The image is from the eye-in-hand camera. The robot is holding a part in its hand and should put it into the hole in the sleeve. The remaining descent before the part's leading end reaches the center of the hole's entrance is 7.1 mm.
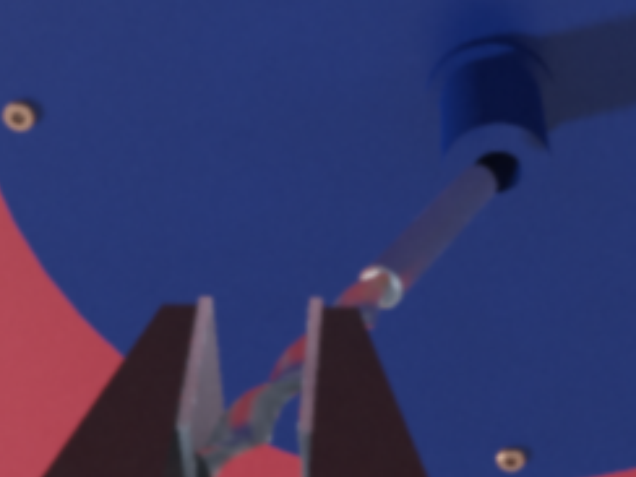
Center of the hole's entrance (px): (497, 172)
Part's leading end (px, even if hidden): (479, 181)
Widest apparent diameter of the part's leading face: 31 px
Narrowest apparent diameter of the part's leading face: 27 px
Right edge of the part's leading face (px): (493, 182)
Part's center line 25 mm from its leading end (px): (404, 261)
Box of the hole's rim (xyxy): [472, 150, 522, 192]
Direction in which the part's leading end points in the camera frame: [0.38, -0.25, 0.89]
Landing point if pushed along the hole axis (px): (477, 153)
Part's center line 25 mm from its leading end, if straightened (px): (487, 298)

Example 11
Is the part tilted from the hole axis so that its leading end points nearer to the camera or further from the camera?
Further

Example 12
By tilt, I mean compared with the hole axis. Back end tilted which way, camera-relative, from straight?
Toward the camera.

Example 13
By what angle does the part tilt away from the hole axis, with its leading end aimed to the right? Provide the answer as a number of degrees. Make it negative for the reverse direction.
21

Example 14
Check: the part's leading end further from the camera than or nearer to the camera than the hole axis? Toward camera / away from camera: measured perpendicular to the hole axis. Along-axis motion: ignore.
Nearer

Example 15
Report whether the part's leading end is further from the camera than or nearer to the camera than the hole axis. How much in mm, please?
3.2 mm nearer
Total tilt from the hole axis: 24°
